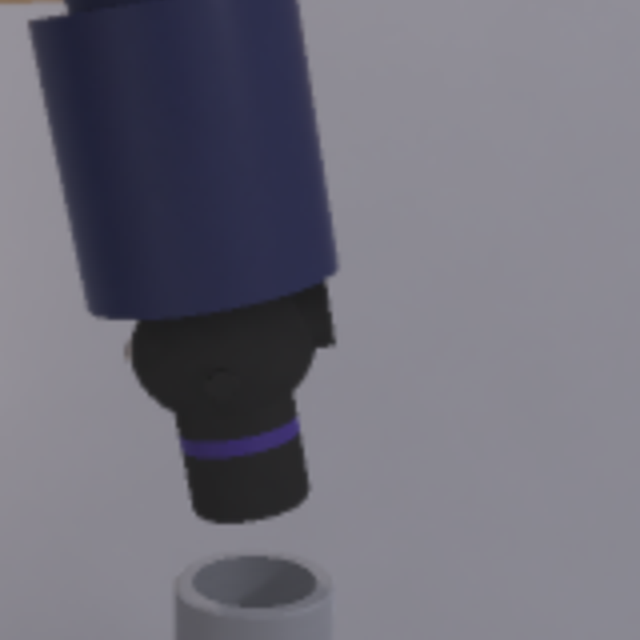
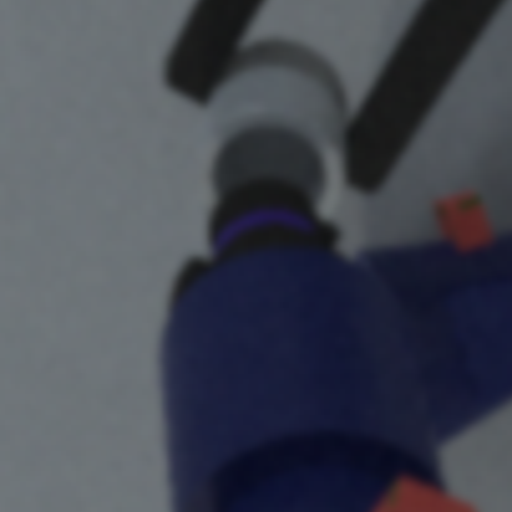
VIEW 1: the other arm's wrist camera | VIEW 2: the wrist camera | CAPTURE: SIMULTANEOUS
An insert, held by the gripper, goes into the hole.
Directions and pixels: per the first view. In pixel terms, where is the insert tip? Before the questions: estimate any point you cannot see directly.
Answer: [252, 502]

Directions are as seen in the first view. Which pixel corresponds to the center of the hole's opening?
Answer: [254, 581]

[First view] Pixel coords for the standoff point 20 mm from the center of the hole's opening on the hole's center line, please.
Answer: [257, 425]

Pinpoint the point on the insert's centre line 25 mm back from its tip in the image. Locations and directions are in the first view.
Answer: [215, 301]

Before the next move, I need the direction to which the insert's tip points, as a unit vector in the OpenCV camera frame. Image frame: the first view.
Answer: [0.16, 0.94, 0.31]

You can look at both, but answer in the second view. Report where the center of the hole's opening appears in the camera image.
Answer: [269, 178]

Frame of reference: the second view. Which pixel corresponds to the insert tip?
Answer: [262, 223]

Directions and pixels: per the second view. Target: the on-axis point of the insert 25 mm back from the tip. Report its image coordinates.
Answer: [282, 342]

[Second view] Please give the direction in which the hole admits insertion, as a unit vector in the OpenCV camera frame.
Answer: [0.01, -0.51, 0.86]

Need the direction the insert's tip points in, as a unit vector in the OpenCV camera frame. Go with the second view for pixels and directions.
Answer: [-0.13, -0.61, 0.78]

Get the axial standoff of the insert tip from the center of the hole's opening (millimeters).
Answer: 9.6

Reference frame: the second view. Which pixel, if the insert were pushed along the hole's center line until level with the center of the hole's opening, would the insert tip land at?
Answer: [266, 189]

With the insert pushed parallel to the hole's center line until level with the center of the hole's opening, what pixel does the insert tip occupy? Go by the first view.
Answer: [251, 575]

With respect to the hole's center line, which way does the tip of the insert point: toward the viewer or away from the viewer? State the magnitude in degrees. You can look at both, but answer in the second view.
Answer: 6° toward

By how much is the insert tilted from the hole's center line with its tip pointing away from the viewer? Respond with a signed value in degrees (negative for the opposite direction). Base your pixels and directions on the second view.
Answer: -6

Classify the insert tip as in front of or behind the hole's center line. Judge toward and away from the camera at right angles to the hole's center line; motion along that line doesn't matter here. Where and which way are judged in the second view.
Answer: Behind

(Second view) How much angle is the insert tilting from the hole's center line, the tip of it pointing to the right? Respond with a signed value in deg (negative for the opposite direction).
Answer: -9

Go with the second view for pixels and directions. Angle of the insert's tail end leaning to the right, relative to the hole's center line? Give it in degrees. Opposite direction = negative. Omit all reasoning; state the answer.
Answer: 9
